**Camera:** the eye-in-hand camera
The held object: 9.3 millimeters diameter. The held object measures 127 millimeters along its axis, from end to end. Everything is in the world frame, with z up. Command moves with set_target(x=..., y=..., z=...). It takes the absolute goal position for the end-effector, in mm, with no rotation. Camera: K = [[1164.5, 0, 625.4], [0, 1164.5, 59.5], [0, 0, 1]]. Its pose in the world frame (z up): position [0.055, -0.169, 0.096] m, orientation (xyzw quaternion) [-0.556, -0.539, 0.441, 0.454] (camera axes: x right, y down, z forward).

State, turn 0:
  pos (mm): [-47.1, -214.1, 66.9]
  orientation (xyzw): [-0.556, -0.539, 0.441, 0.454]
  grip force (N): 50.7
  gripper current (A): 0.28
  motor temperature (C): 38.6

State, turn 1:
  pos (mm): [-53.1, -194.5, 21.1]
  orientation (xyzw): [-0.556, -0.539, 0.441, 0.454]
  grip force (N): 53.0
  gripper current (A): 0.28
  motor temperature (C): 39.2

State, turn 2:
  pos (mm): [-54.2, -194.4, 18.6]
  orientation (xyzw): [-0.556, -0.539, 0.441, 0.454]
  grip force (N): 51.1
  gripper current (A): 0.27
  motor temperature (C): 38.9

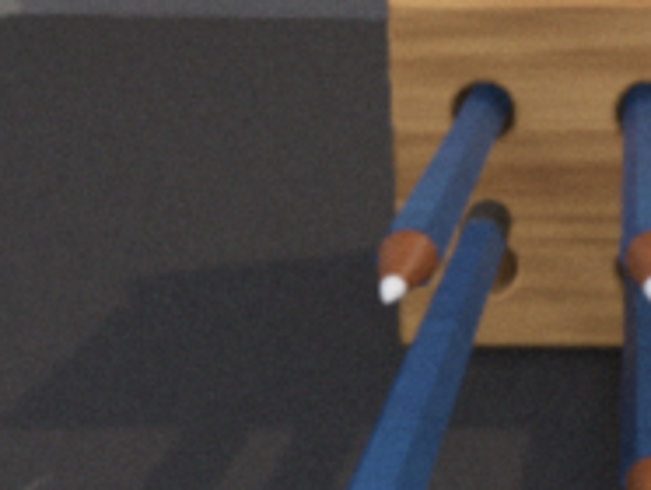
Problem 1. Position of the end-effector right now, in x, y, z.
[-54.2, -194.4, 18.6]
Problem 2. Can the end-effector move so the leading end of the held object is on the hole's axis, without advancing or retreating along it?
set_target(x=-54.2, y=-195.6, z=7.2)
